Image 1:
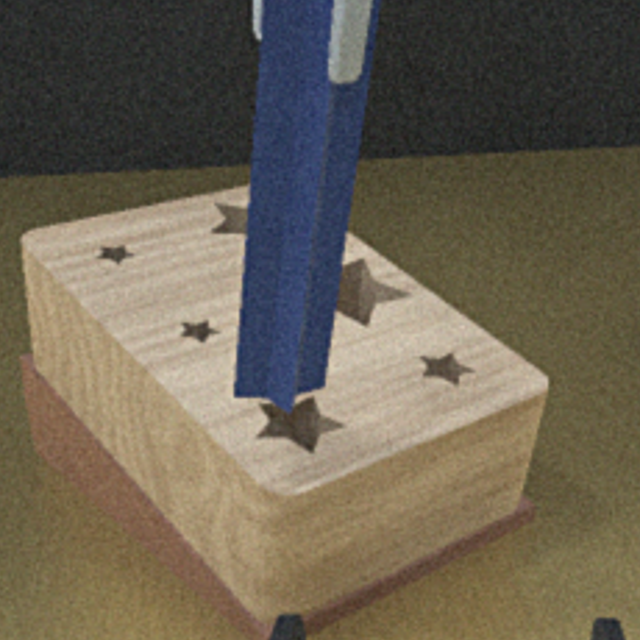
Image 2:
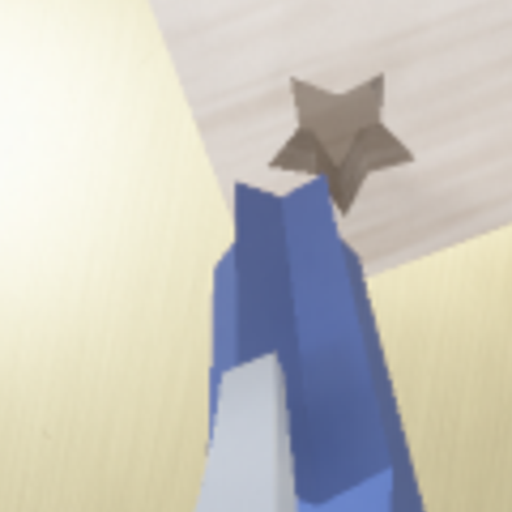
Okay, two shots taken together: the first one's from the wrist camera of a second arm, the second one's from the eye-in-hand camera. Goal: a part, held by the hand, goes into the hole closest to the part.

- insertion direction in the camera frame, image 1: [-0.15, 0.78, 0.61]
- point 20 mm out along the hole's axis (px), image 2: (345, 167)
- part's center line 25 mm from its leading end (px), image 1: (284, 295)
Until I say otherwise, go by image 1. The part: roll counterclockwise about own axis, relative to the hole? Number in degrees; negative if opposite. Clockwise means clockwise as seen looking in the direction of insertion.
+2
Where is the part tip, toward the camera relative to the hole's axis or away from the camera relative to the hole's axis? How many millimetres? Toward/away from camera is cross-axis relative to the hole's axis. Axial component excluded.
13 mm toward
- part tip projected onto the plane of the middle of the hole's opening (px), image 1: (271, 451)
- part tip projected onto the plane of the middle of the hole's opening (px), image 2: (284, 201)
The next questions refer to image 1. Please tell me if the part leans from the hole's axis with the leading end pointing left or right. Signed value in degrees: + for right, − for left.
-2
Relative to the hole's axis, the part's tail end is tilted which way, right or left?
right
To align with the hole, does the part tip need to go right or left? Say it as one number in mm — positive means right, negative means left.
+6
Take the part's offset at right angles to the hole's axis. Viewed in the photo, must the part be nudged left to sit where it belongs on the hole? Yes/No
No
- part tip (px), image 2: (284, 238)
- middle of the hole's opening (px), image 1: (297, 422)
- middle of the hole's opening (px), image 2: (340, 138)
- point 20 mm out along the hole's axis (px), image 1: (302, 360)
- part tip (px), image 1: (275, 383)
